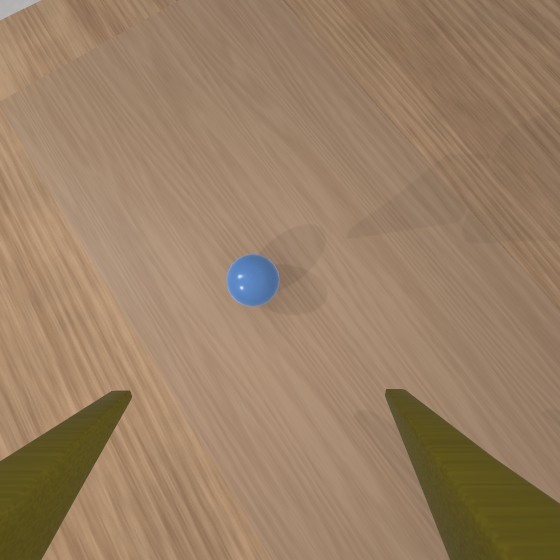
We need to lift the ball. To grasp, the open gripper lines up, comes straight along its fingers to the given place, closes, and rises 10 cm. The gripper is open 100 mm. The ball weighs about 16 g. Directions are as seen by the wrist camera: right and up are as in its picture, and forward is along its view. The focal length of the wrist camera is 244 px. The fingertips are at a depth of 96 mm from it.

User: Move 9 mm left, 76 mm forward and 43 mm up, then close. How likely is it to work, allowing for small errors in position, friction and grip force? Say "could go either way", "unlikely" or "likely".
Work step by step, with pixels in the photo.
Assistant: Open fingertips: [183, 282] and [325, 280]
Their height above the table: 18 mm
Way in: clear.
The fingers overlap it by 18 mm from their tips.
Width at the pads: 36 mm
Once gripped, the pads press on it head-on.
Weight: about 16 g
Center of mass: [253, 280]
The pads can hold that.
Answer: likely

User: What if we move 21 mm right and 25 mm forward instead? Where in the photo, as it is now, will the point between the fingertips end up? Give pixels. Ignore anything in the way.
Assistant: [304, 369]

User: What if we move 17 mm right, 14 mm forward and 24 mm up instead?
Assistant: [297, 324]

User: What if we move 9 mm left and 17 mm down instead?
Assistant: [234, 436]

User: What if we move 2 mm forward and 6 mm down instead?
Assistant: [258, 404]

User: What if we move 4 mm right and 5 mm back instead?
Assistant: [267, 399]

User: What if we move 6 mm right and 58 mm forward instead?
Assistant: [275, 350]

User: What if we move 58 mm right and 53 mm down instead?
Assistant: [405, 527]

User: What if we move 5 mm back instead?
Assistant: [257, 399]
